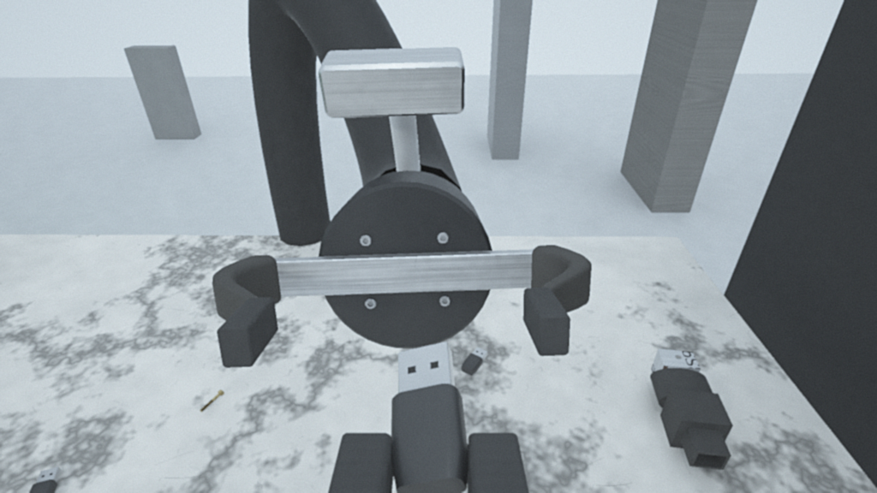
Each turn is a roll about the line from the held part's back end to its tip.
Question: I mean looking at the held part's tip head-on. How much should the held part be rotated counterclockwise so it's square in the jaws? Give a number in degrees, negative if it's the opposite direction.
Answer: +16
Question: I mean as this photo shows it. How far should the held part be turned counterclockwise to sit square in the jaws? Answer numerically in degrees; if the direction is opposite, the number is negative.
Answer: -16
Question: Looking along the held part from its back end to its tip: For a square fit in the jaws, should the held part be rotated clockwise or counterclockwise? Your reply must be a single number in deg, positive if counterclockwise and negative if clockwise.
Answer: -16
